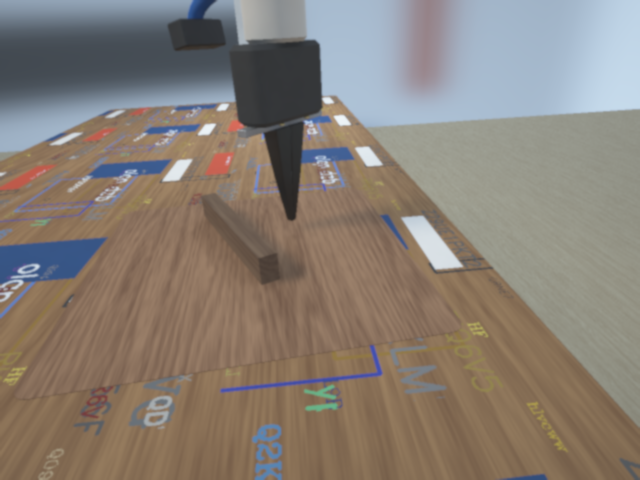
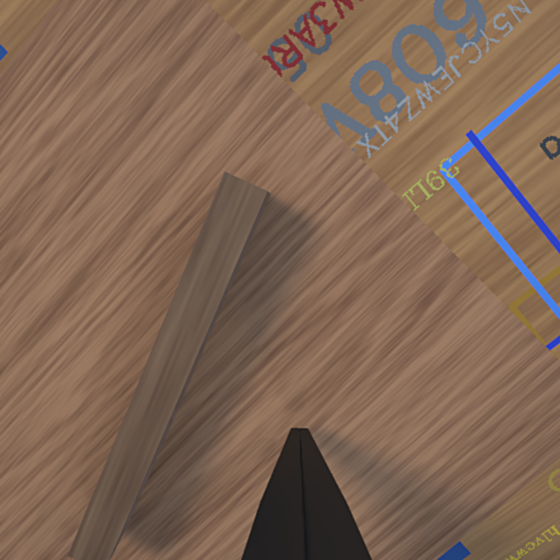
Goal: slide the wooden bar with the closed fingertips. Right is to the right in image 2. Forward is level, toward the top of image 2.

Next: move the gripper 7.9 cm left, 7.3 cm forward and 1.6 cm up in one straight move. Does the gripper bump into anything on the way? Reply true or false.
true

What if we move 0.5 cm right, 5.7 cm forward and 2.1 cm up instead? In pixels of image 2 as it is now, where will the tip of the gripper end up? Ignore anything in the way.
(315, 311)

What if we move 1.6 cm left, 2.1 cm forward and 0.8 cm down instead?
(261, 378)
